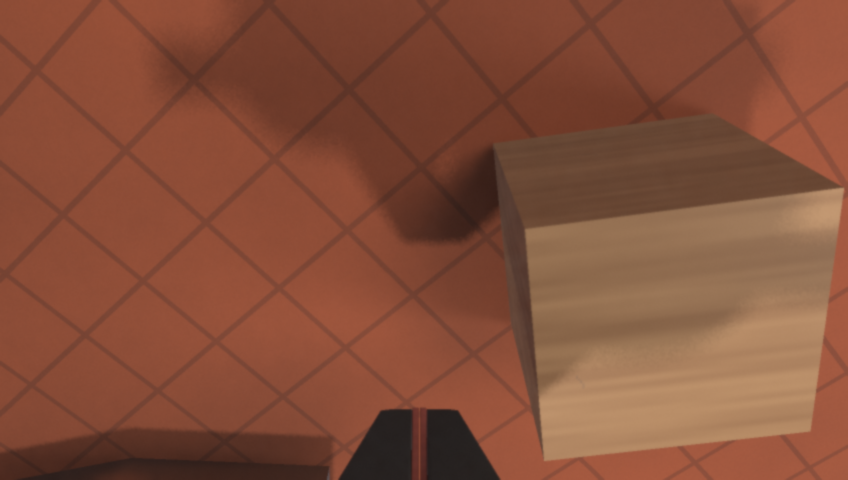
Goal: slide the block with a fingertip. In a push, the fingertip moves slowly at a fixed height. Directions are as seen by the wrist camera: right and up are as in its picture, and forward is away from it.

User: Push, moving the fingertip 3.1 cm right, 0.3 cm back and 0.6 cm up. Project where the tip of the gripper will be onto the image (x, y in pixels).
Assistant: (577, 389)

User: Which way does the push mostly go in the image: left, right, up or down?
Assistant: right

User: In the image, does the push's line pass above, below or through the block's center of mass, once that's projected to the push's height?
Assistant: Below it

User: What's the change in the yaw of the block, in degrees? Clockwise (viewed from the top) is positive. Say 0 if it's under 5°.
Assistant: -14

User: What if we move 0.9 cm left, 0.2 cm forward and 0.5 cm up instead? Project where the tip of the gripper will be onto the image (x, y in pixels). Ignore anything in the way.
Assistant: (373, 388)

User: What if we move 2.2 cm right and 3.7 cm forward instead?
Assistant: (505, 378)

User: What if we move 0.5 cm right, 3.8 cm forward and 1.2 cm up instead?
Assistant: (438, 329)
